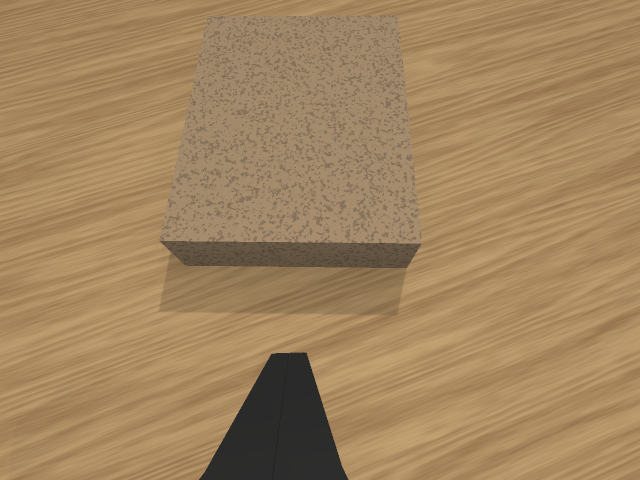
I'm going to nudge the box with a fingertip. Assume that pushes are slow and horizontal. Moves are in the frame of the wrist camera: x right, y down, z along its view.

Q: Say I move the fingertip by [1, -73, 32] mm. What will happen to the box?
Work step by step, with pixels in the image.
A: The push goes from [289, 360] to [298, 178].
In the image, it goes mostly up.
The center of mass is at [299, 131]. Projected to the push's height, it's at [299, 140].
The push's line passes through the center of mass.
Pushing up, through the center of mass, slides it with almost no turn.
Answer: It slides along with almost no turn.

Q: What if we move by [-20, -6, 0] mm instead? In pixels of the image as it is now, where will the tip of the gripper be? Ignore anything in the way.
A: [235, 343]
